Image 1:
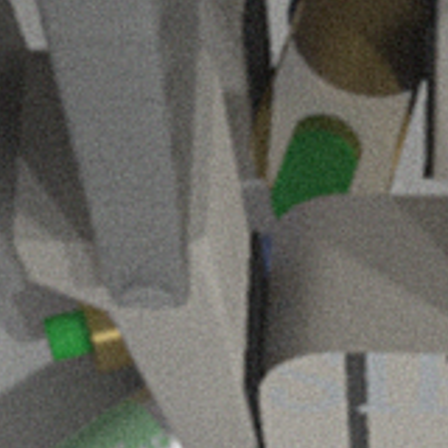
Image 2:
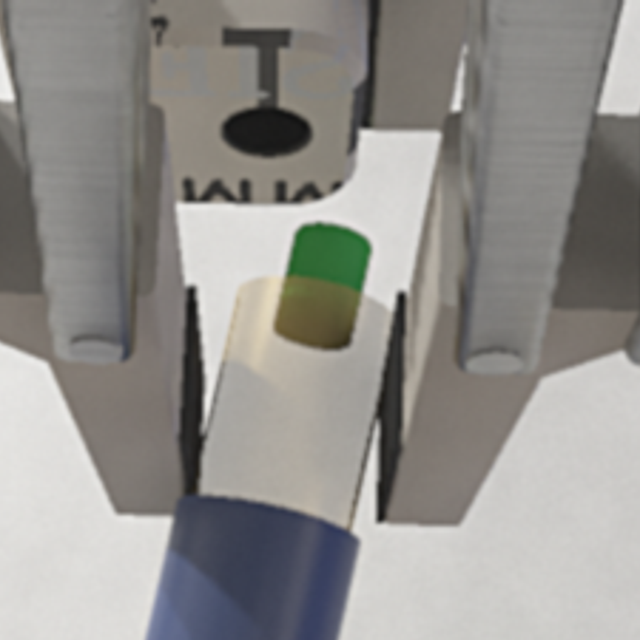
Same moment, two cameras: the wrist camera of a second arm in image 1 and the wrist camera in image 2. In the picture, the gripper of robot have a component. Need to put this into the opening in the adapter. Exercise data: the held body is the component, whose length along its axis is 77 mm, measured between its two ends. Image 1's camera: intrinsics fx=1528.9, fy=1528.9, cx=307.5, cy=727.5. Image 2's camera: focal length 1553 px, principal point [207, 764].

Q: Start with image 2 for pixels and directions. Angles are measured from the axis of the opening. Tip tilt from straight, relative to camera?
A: 5.7° toward the camera.
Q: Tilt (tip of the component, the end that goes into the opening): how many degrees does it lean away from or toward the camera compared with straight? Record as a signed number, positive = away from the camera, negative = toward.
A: -5.7°
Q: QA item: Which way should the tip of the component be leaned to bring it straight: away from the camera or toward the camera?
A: The tip should be leaned 5.7° away from the camera.
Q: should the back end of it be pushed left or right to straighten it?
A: right
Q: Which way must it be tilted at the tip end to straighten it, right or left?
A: left
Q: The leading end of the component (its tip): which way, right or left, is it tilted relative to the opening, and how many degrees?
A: Right, 10.4°
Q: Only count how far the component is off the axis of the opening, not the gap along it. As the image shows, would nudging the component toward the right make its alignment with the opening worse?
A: Yes
